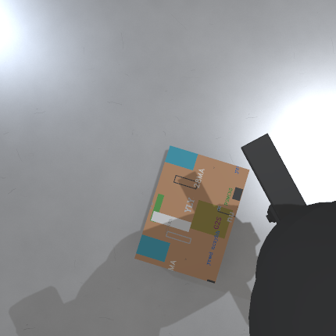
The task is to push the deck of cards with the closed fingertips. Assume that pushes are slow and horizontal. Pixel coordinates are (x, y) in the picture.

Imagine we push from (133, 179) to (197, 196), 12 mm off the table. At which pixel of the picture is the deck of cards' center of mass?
(193, 212)

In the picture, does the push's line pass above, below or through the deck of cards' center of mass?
Above it

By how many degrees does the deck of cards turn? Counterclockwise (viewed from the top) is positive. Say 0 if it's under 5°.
-20
